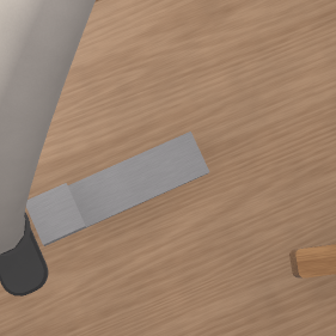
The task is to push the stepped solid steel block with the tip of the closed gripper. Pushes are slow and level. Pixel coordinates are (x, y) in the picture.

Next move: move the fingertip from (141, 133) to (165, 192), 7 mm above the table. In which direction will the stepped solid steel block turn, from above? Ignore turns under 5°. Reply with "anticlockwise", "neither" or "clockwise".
clockwise
